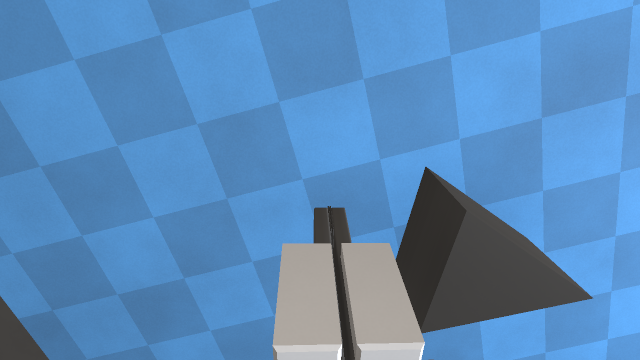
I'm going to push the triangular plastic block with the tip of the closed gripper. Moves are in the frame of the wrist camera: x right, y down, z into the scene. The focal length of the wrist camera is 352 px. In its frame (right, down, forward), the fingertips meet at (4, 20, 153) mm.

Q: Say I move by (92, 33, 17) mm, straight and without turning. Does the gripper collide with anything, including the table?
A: Yes

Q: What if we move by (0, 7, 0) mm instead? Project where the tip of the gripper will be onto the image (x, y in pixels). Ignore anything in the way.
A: (328, 242)

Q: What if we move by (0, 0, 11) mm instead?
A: (328, 224)

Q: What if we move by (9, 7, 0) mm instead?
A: (350, 242)

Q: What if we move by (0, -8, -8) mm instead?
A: (329, 209)
